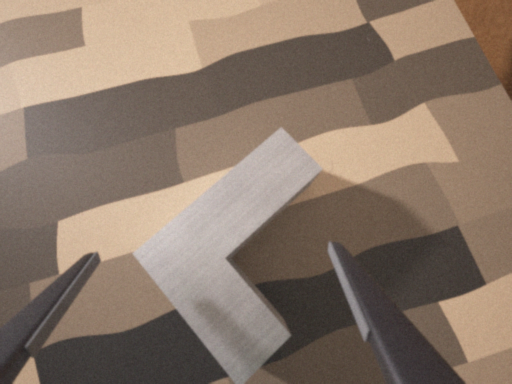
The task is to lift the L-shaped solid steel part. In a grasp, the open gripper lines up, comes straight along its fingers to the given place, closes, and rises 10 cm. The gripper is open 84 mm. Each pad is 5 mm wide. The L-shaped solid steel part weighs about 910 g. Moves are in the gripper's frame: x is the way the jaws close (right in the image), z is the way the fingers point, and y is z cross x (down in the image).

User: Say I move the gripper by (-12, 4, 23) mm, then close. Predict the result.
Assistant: It slips out of the fingers as they lift.

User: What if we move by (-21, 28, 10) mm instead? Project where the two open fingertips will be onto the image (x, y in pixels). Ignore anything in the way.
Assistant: (79, 292) and (269, 284)

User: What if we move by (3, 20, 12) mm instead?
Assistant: (132, 273) and (324, 265)
